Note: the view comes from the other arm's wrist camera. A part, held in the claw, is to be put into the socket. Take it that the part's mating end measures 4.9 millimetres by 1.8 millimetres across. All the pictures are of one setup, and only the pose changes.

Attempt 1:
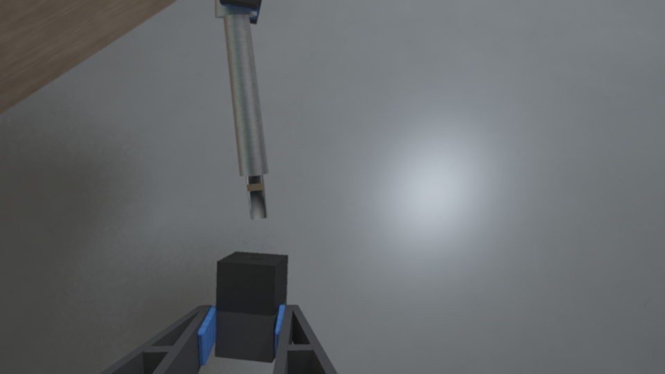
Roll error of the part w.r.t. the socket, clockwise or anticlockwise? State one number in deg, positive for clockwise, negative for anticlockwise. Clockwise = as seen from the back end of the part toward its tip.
-15

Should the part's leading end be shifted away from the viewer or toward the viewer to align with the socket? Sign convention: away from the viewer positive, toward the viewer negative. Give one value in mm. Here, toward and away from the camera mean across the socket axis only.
1.0

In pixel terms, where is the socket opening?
[254, 258]

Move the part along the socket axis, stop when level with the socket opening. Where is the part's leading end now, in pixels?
[258, 258]

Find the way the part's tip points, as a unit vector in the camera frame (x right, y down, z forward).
[0.07, 0.98, 0.20]

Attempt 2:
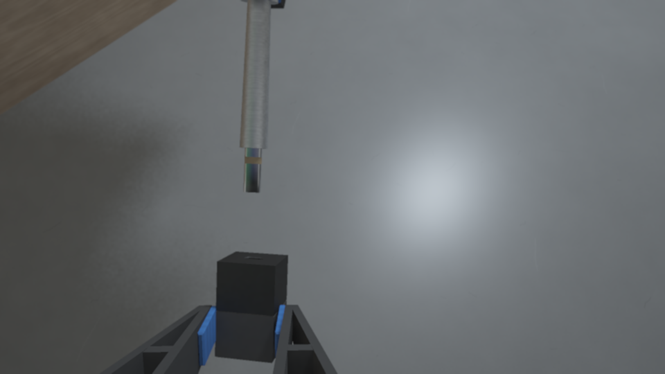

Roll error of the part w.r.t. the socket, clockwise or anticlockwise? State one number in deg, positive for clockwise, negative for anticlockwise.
-12

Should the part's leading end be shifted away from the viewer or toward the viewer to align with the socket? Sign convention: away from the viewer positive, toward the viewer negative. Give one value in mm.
-1.4

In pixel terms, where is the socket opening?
[254, 258]

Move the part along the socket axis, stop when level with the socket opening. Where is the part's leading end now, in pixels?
[250, 257]

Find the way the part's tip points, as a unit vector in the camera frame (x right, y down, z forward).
[-0.05, 1.00, 0.05]

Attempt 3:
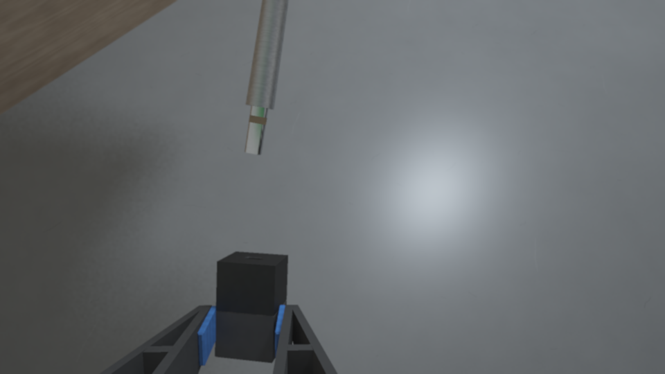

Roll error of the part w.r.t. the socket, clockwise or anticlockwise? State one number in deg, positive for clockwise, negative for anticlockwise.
4

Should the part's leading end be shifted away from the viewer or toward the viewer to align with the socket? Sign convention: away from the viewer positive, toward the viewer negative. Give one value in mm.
3.8

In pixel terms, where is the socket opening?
[254, 258]

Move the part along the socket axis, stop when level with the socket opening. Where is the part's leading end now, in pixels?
[249, 261]

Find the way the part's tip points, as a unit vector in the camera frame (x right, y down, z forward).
[-0.17, 0.98, 0.13]

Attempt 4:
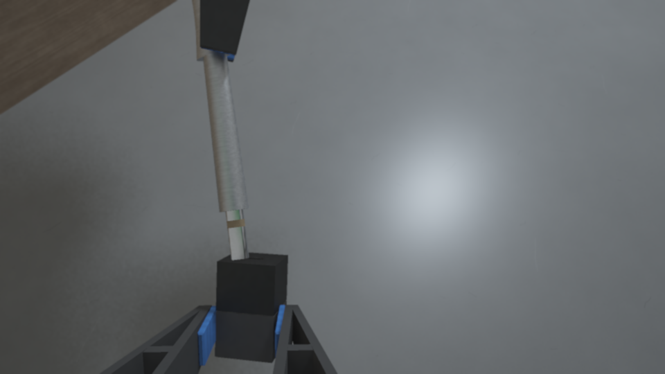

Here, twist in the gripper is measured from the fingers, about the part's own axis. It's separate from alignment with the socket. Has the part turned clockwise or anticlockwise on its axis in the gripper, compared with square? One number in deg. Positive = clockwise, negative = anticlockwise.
29

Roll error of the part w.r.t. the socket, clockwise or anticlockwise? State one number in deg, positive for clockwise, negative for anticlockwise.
4

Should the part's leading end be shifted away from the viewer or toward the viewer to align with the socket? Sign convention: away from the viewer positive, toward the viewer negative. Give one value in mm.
10.4

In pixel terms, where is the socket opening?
[254, 258]

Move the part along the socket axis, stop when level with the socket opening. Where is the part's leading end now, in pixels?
[240, 267]

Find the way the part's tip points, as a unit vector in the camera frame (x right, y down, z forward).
[0.14, 0.99, -0.04]

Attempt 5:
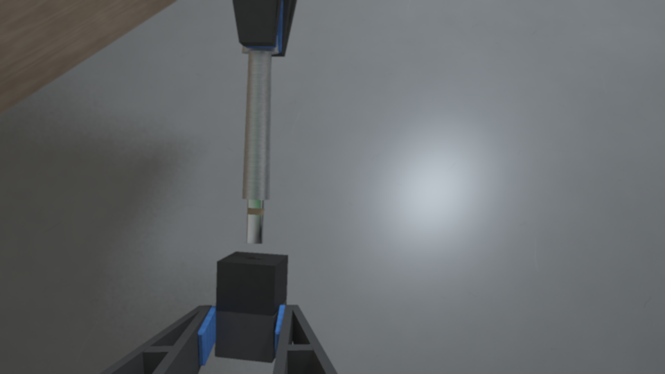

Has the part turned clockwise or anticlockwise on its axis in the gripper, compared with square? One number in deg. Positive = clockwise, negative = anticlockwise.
0

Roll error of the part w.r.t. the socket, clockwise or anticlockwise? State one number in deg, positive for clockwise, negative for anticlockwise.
0

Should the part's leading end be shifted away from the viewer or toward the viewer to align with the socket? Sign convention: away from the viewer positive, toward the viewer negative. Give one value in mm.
0.0

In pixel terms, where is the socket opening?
[254, 258]

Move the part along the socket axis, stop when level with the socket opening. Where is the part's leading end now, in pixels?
[254, 258]

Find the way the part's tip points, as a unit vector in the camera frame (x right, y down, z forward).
[-0.04, 1.00, 0.05]

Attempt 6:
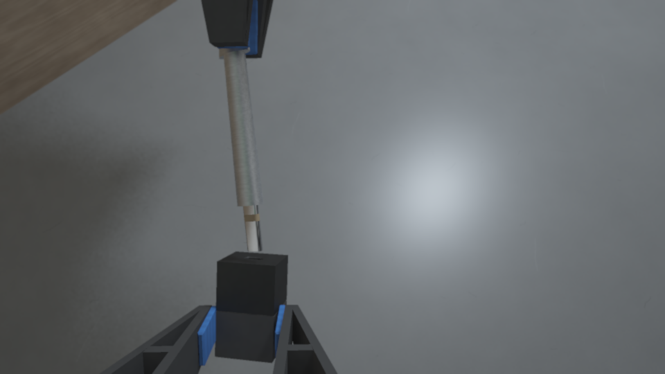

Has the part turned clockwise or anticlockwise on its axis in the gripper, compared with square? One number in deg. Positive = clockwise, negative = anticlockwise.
20

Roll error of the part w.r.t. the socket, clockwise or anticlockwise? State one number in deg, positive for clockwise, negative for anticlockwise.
20

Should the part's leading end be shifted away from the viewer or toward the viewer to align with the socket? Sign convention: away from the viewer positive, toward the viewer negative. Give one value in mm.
5.0

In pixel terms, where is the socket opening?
[254, 258]

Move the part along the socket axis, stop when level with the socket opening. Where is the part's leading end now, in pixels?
[255, 262]

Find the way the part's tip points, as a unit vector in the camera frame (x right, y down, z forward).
[0.10, 0.99, 0.03]

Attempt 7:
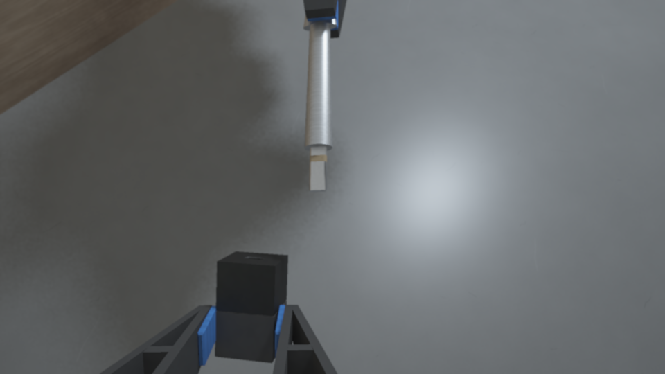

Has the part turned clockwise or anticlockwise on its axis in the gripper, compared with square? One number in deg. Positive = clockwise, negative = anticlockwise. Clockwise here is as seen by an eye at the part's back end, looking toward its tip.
0

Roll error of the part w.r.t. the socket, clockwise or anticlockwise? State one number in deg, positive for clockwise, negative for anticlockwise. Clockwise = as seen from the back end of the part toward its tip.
0

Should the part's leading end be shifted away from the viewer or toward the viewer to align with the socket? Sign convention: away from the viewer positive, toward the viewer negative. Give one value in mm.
7.6

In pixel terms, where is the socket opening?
[254, 258]

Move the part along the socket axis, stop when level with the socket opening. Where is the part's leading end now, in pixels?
[315, 265]

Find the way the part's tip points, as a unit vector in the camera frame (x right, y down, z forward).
[0.00, 0.95, -0.31]
